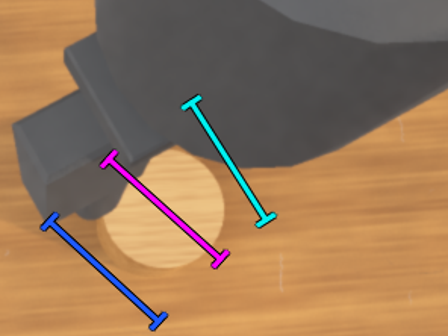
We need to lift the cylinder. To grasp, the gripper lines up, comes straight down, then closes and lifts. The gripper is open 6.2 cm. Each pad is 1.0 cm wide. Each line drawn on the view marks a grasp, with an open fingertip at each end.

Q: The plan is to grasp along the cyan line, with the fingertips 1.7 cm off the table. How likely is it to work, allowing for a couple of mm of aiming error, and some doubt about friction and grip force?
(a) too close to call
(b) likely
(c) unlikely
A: c
